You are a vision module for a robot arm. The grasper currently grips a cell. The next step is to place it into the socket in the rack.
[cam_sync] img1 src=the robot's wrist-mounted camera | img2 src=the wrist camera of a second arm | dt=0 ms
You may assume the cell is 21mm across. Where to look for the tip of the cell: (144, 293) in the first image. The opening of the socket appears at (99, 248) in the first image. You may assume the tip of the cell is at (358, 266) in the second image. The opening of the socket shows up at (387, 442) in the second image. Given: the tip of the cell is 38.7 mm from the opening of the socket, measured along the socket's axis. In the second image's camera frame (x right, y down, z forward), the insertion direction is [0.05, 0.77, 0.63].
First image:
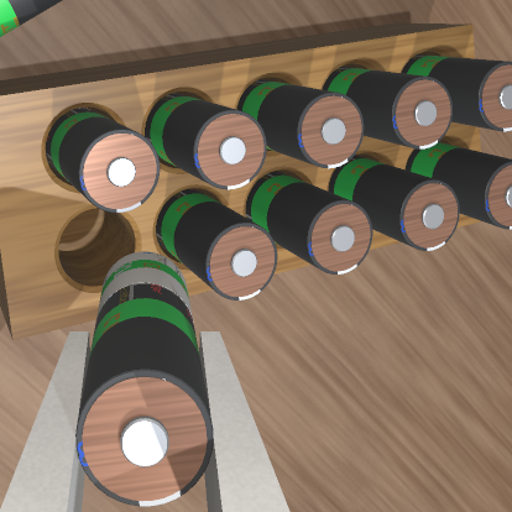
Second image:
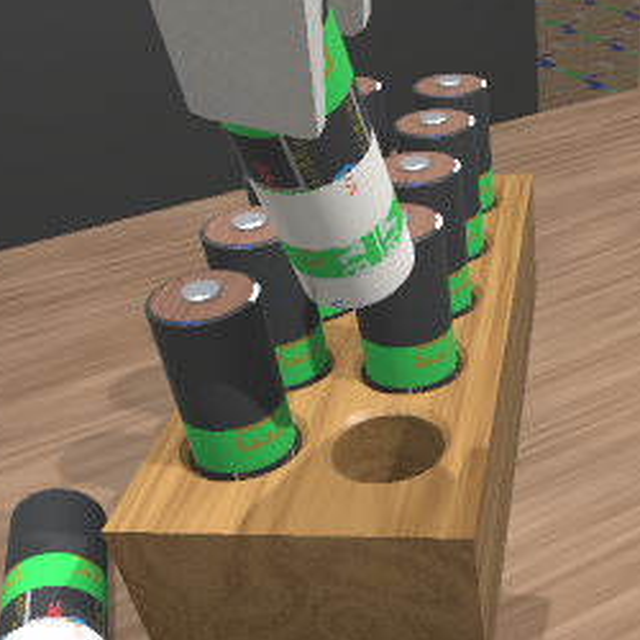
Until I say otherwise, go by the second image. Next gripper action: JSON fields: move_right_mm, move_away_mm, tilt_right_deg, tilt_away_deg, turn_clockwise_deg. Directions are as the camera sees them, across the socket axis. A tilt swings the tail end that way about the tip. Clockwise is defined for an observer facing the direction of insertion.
{"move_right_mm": -0.1, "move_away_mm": -1.1, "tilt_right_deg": 10, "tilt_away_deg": 16, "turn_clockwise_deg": 0}
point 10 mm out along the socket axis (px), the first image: (108, 259)
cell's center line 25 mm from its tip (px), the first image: (144, 330)
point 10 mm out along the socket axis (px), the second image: (380, 401)
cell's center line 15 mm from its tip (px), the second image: (331, 201)
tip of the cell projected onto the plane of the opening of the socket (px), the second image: (387, 438)
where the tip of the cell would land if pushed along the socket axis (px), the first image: (102, 247)
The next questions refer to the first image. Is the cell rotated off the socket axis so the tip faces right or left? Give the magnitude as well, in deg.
18.7° right
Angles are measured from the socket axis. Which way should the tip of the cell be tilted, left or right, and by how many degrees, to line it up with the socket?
Left, 18.7 degrees
